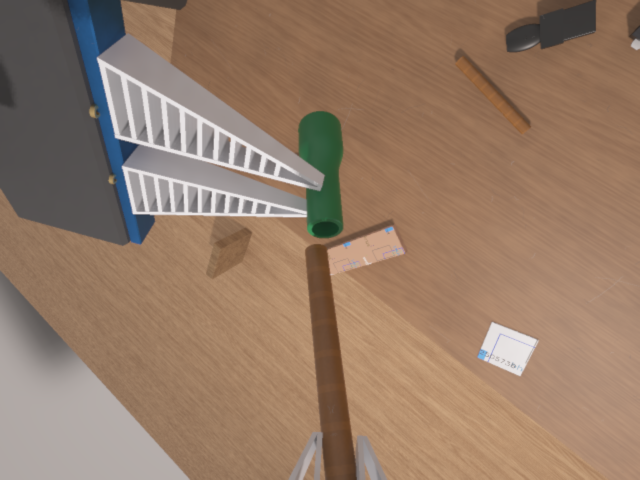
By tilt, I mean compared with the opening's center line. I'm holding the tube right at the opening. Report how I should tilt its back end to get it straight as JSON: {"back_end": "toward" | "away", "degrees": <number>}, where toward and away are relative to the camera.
{"back_end": "away", "degrees": 3}

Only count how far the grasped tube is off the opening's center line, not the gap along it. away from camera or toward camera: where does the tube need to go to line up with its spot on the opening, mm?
toward camera, 15.5 mm

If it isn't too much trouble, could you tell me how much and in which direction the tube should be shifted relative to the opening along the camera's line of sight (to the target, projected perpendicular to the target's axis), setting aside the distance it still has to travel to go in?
15.5 mm toward the camera

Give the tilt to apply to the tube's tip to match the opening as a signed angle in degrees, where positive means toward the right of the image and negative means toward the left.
+4°

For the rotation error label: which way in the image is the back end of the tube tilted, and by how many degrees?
Right, 4°

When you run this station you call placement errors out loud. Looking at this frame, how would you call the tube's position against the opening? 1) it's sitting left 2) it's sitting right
1
